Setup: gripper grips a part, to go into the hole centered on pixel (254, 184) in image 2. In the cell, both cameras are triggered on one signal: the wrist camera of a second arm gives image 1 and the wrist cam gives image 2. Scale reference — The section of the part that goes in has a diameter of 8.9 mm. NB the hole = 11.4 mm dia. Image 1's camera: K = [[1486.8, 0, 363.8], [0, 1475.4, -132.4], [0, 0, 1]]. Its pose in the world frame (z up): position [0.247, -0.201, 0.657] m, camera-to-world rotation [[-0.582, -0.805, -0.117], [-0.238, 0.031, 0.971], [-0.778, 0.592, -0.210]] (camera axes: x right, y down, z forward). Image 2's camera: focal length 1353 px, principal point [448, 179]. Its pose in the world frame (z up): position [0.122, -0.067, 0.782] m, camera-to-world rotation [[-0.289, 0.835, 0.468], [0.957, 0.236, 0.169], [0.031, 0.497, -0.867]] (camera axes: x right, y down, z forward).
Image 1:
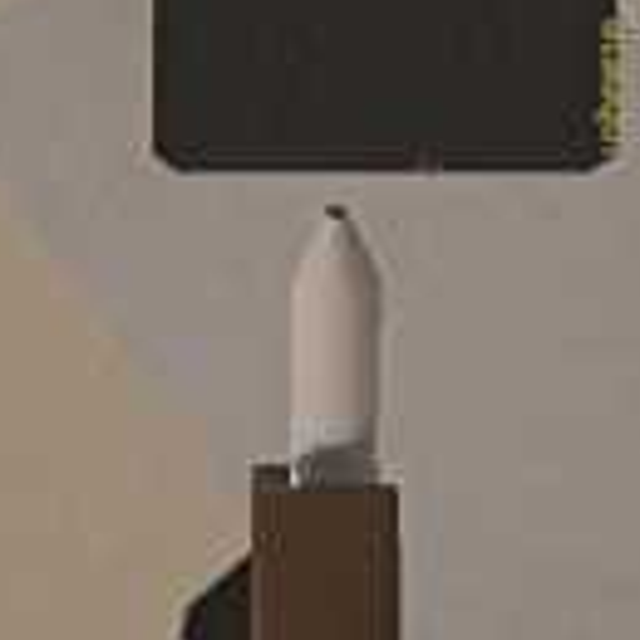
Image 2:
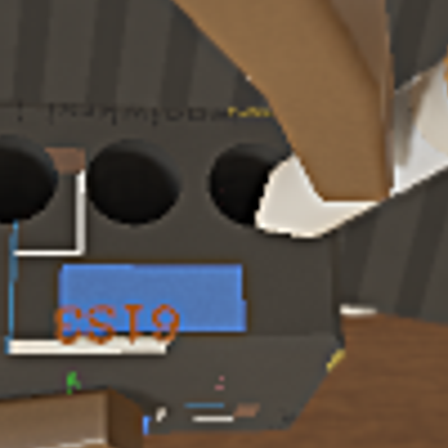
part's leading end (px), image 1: [336, 212]
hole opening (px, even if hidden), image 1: [426, 98]
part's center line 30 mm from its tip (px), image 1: [334, 454]
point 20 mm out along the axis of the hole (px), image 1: [427, 304]
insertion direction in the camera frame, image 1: [0.00, -1.00, 0.03]
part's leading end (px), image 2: [264, 220]
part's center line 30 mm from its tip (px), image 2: [420, 129]
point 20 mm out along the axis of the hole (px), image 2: [276, 118]
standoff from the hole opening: 10.9 mm
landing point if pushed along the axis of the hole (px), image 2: [253, 250]
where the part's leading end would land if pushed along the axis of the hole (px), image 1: [336, 99]
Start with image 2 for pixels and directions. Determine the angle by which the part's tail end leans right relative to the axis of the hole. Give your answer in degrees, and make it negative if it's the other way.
+22
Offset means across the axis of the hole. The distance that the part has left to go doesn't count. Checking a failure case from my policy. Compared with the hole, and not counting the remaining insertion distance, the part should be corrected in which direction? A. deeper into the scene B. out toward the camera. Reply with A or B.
A
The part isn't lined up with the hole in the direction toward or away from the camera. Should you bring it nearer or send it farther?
Farther
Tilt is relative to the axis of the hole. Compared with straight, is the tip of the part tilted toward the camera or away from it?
The tip is tilted 7° toward the camera.
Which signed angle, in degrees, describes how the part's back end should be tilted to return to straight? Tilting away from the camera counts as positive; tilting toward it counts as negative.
-7°
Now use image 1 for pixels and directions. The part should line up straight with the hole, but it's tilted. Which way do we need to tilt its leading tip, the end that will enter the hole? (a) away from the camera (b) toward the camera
a
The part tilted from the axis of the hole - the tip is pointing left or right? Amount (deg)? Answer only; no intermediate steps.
right, 1°
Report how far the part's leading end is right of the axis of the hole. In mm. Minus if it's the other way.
-8.8
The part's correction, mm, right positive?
8.8 mm
